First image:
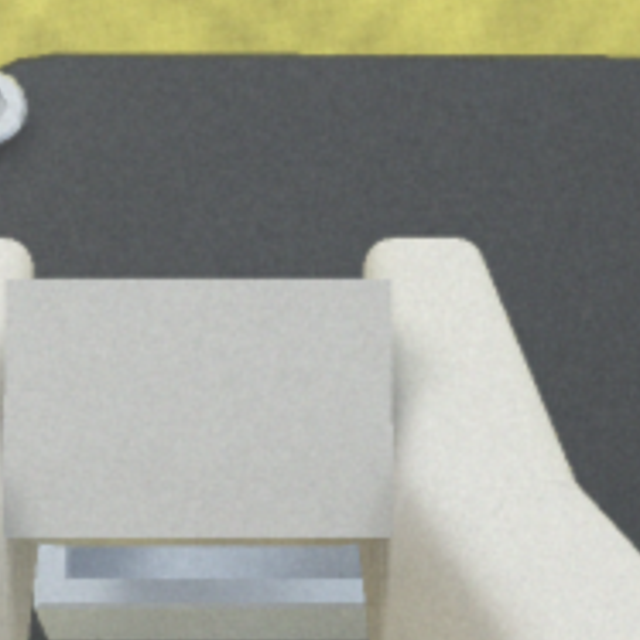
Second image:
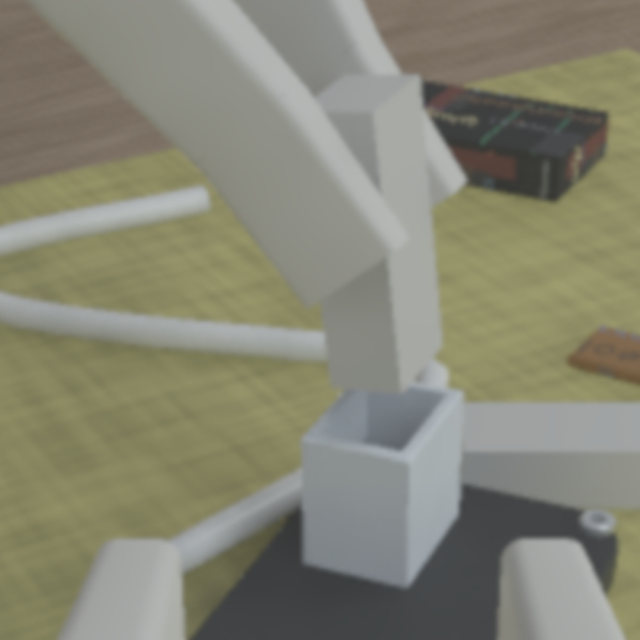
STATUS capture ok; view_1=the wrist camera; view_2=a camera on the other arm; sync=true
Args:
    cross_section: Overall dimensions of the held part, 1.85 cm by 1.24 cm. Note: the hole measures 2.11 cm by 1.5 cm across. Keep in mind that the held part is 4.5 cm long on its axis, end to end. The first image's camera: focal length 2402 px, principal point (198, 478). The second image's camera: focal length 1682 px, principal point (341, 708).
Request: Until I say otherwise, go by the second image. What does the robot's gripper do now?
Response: Swing the held part's top 6.1° right and 3.7° closer to the camera, pivoting on its bottom. Shift the held part 1.4 mm closer to the camera. Then slide it straight in.
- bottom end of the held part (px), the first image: (198, 452)
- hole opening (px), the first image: (217, 471)
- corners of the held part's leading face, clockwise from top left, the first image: (58, 359), (337, 359), (338, 546), (58, 546)
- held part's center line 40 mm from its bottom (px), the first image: (198, 414)
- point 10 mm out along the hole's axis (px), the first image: (222, 446)
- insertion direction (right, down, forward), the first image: [-0.02, 0.16, 0.99]
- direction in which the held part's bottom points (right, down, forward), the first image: [0.00, 0.04, 1.00]
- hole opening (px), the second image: (384, 413)
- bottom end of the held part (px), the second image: (387, 366)
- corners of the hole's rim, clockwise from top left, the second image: (367, 377), (447, 393), (402, 452), (317, 434)
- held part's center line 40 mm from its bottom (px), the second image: (362, 123)
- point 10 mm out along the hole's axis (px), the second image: (384, 359)
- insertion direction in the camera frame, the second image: [0.01, 0.77, 0.63]
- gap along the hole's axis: 8.0 mm
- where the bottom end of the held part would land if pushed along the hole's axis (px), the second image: (387, 409)
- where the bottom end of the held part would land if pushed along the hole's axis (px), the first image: (196, 472)
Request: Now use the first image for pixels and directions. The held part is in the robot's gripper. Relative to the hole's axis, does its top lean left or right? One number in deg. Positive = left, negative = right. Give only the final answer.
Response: 1.1
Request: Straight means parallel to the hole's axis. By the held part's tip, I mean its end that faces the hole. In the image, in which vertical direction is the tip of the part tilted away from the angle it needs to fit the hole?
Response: Up
